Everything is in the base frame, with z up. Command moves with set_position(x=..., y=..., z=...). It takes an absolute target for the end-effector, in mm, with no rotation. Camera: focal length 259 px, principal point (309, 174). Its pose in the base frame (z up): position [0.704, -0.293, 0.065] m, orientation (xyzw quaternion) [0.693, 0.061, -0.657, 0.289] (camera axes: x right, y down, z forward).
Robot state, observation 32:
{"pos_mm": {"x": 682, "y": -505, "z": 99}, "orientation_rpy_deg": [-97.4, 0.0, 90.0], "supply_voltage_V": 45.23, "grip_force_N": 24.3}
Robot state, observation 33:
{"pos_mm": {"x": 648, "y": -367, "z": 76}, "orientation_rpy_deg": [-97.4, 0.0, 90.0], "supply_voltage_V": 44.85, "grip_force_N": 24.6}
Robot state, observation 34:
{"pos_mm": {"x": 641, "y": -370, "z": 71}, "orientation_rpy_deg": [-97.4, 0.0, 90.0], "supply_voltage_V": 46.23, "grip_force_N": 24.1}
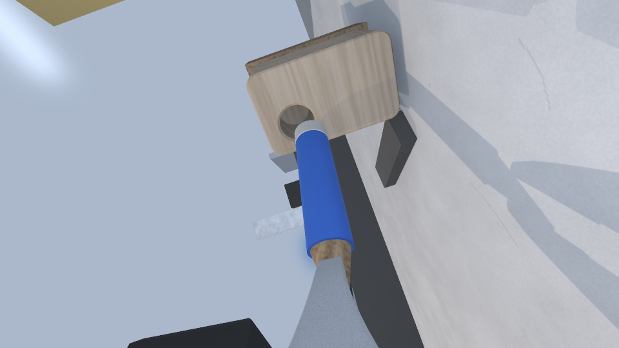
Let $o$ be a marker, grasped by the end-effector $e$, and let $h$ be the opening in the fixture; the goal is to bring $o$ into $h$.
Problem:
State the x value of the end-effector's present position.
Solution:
641 mm
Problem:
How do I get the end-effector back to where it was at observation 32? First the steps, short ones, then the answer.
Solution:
Now at {"x": 641, "y": -370, "z": 71}
Move by {"x": 41, "y": -135, "z": 28}
x: 641 + 41 = 682
y: -370 - 135 = -505
z: 71 + 28 = 99
Answer: set_position(x=682, y=-505, z=99)
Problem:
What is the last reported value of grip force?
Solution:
24.1 N
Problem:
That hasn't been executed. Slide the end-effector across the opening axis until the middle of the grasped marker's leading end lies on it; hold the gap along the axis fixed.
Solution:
set_position(x=641, y=-364, z=76)
